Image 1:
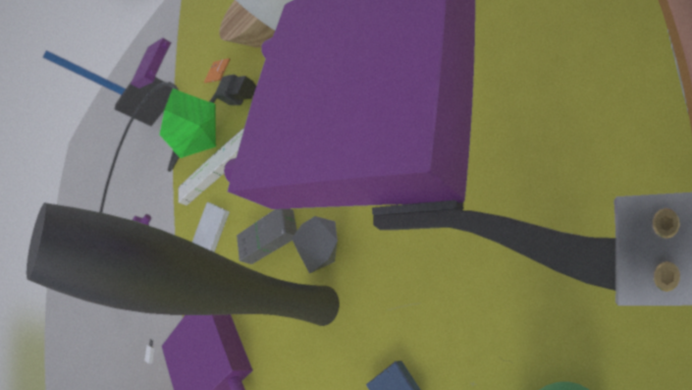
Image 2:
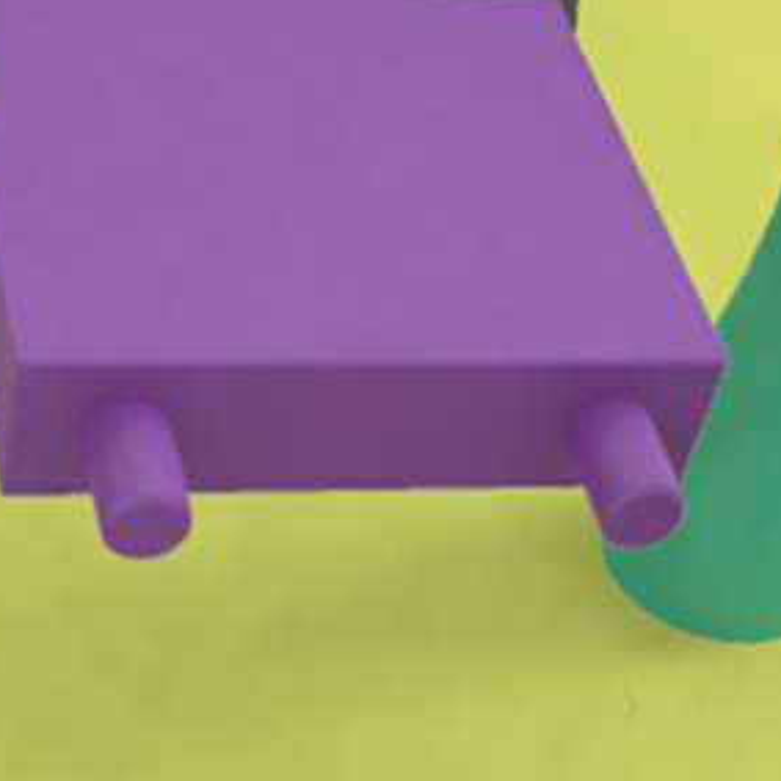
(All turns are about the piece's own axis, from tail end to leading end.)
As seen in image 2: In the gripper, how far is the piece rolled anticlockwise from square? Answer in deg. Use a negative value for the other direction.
14
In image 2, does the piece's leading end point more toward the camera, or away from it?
toward
